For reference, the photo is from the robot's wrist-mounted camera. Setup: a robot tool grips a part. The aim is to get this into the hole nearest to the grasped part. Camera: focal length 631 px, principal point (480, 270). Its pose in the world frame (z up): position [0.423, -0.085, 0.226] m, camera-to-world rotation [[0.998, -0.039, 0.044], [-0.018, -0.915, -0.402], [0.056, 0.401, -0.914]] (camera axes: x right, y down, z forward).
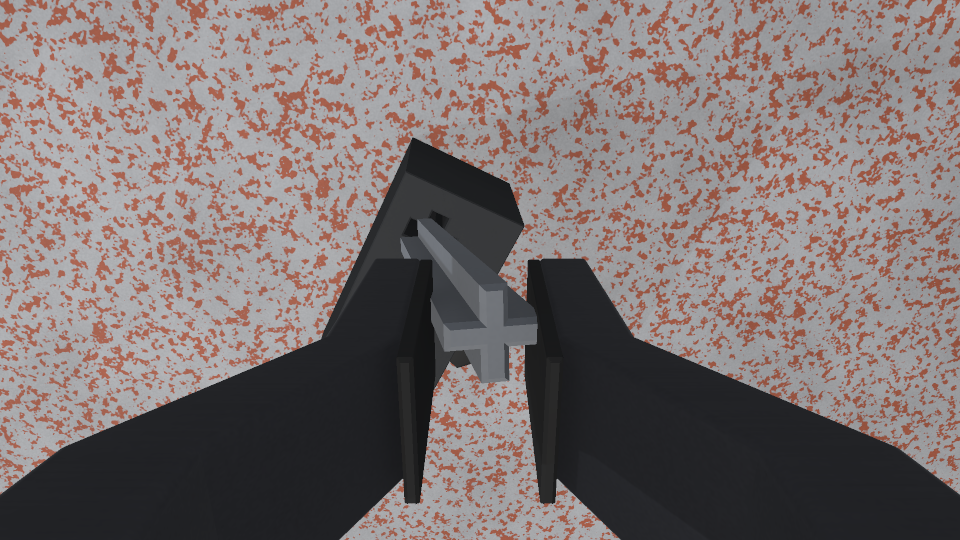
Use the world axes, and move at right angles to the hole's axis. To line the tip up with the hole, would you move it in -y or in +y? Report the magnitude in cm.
-y, 0.34 cm
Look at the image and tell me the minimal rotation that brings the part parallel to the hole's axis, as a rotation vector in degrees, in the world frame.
[13, -8, 0]
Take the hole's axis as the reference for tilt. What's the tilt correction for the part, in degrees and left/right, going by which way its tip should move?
6° right
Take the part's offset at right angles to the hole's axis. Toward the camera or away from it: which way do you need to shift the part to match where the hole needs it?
Away
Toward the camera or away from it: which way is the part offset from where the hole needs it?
Toward
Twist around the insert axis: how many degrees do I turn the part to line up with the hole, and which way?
27°, clockwise
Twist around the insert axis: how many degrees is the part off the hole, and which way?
27°, counterclockwise
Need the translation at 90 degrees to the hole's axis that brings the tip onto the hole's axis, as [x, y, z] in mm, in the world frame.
[1.2, -3.4, 0.0]
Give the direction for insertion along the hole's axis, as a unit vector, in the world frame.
[0.00, 0.00, -1.00]
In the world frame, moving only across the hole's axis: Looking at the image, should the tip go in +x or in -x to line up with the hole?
+x
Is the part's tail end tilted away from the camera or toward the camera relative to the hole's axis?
toward
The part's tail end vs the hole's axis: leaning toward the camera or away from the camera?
toward
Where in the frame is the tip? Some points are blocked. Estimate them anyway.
(424, 242)
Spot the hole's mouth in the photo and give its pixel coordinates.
(430, 236)
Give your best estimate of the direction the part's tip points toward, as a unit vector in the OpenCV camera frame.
[-0.18, -0.17, 0.97]
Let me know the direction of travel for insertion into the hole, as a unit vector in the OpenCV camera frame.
[-0.06, -0.40, 0.91]
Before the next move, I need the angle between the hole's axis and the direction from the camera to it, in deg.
21 deg
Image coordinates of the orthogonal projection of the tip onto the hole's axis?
(429, 253)
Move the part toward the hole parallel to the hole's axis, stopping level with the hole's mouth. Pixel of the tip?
(426, 226)
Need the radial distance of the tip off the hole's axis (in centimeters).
0.36 cm
